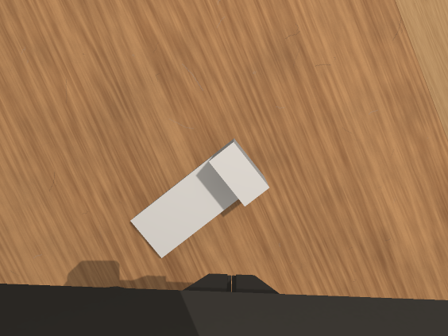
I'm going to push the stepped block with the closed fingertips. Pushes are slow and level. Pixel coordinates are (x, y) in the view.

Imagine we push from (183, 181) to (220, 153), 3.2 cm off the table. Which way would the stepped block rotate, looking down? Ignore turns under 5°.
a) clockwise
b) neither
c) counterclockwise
a
